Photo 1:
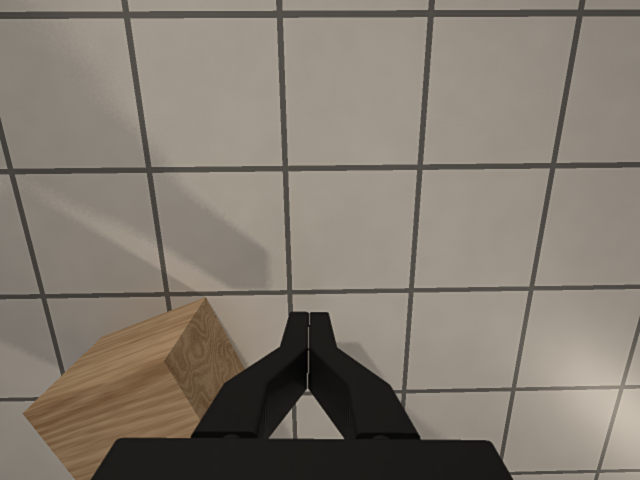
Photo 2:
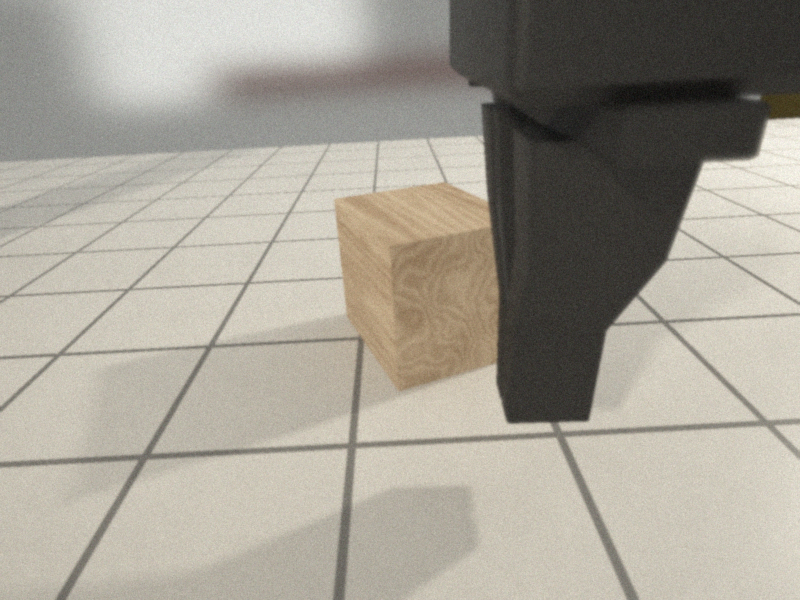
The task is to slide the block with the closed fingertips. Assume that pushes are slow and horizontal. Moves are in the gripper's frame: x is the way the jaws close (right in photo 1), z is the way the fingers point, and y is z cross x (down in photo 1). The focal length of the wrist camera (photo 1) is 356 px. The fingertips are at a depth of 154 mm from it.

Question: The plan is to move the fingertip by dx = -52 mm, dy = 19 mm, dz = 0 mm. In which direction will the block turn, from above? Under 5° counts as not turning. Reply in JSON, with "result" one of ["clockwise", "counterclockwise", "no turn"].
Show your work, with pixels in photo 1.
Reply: The push goes from (308, 331) to (190, 367).
In photo 1, it goes mostly left.
The center of mass is at (154, 389). Projected to the push's height, it's at (159, 381).
The push's line passes through the center of mass.
Pushing left, through the center of mass, slides it with almost no turn.
Answer: {"result": "no turn"}

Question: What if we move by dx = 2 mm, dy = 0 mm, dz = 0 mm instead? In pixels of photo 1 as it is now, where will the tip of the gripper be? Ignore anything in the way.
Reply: (312, 331)
